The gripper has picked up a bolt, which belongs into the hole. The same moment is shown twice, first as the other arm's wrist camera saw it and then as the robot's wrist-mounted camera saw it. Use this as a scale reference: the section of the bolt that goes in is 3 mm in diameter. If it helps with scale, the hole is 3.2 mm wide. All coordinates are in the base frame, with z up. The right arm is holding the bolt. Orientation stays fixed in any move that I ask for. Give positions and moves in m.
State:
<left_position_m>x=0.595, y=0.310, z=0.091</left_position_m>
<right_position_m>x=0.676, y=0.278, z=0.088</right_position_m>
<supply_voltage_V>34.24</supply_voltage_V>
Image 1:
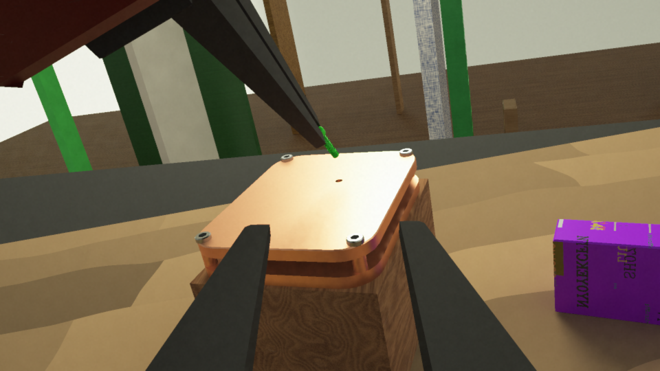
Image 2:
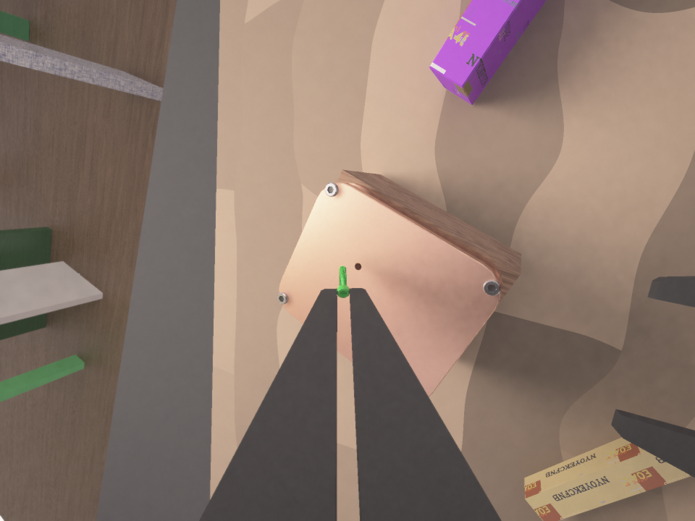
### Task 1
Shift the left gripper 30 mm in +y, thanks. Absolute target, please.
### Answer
x=0.595, y=0.340, z=0.091
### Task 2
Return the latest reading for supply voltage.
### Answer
34.24 V
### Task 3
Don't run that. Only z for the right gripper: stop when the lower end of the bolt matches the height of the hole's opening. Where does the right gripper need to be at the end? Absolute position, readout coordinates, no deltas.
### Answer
x=0.676, y=0.278, z=0.078
